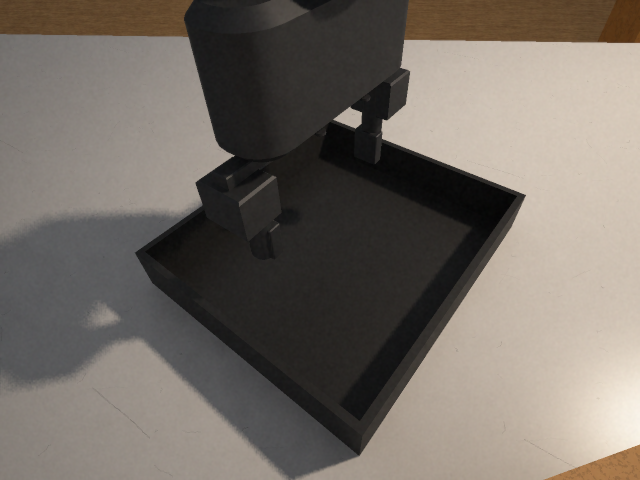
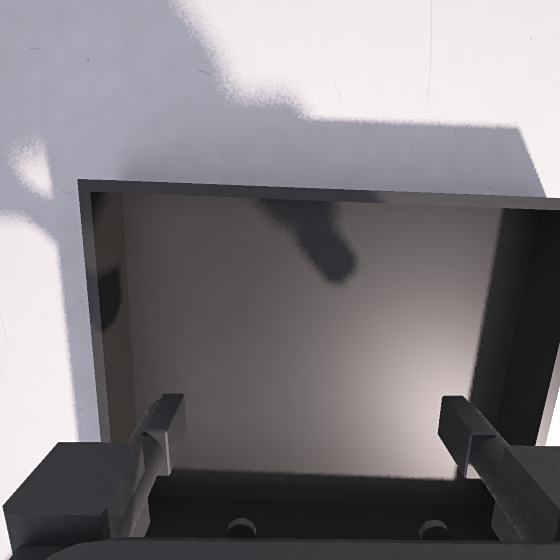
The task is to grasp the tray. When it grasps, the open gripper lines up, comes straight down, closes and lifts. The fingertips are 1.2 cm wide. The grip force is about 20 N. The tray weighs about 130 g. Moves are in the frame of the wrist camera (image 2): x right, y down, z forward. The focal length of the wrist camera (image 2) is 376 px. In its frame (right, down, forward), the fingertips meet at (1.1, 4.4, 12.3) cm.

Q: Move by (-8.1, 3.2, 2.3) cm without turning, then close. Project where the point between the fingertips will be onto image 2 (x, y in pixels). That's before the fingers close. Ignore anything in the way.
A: (99, 475)

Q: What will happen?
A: The fingers miss it, and close on air.

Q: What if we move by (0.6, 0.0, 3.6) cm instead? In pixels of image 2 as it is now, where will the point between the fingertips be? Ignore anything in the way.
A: (320, 383)
